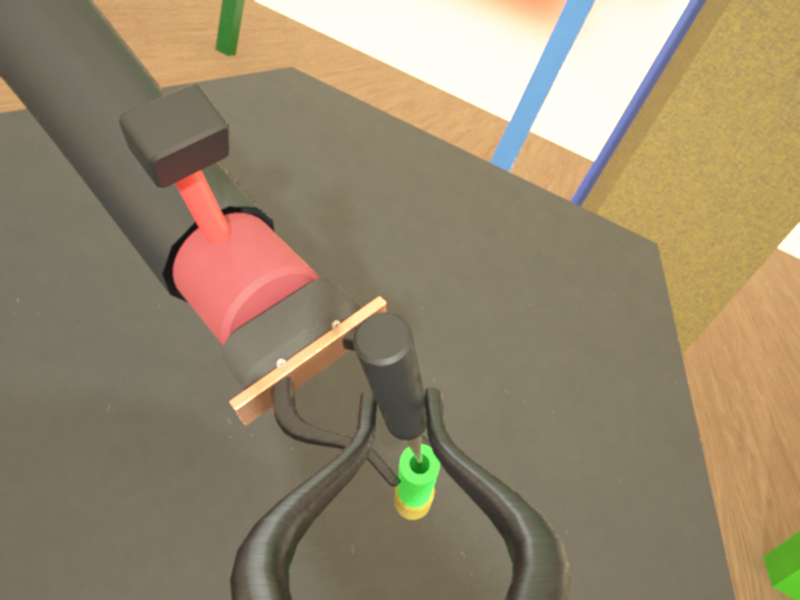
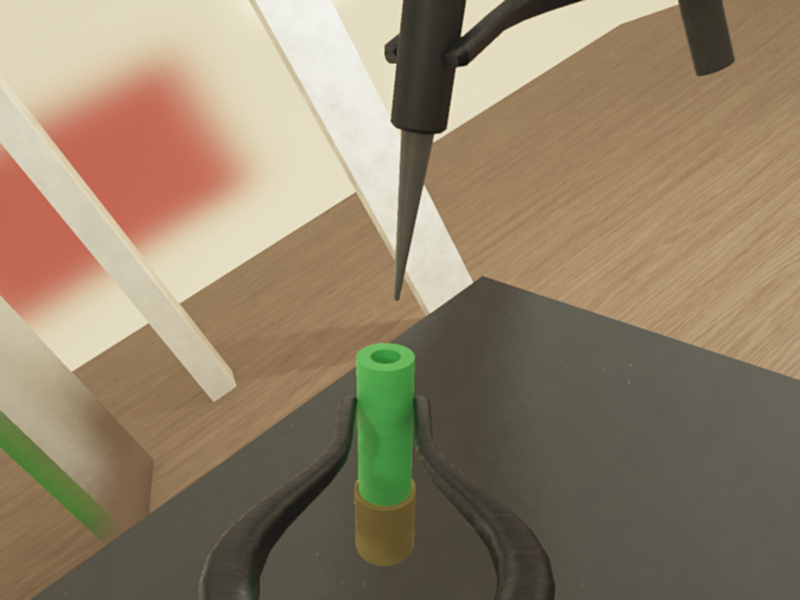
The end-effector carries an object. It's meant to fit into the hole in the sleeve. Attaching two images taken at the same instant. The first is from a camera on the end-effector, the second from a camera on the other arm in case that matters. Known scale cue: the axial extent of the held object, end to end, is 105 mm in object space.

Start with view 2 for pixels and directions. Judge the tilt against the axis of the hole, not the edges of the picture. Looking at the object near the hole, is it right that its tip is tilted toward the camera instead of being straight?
No
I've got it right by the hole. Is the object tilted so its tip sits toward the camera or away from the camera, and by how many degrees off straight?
Tip away from the camera, 5°
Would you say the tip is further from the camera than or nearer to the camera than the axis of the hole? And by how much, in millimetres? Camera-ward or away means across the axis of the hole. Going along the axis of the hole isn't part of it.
1.9 mm further
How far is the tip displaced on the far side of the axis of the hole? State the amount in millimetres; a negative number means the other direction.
1.9
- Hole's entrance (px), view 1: [419, 463]
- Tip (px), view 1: [419, 460]
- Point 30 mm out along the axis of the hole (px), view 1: [423, 442]
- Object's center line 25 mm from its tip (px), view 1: [413, 441]
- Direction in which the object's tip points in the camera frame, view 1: [0.12, 0.53, 0.84]
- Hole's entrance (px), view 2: [385, 356]
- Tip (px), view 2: [396, 299]
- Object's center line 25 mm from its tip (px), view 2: [407, 216]
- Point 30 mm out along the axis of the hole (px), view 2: [385, 259]
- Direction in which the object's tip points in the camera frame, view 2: [-0.12, 0.88, 0.45]
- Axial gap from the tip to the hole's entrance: 17.4 mm
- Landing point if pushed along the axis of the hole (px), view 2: [395, 353]
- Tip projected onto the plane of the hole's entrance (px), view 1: [417, 471]
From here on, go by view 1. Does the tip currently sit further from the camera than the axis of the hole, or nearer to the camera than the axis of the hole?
Nearer
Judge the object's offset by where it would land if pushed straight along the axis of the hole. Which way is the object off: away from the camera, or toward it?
toward
